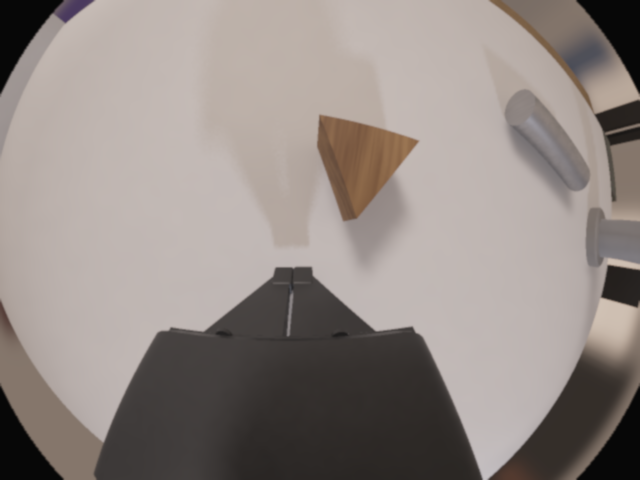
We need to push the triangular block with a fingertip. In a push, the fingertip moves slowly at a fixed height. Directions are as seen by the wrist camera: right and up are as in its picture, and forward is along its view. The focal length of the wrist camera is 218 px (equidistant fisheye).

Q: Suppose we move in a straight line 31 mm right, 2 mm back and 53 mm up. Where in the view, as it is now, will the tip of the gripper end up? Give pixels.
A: (353, 173)

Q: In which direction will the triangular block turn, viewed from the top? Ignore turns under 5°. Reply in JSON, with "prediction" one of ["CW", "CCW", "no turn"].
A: {"prediction": "CCW"}
